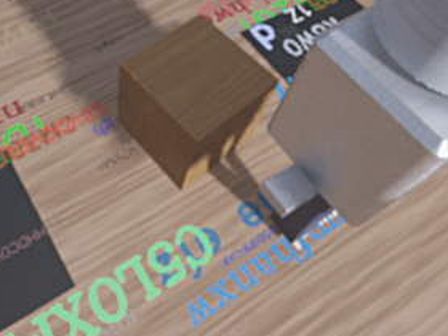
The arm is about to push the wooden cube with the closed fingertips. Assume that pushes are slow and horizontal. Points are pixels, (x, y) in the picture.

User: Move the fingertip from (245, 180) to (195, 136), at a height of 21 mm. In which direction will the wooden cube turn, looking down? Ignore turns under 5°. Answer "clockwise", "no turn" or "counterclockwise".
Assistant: clockwise
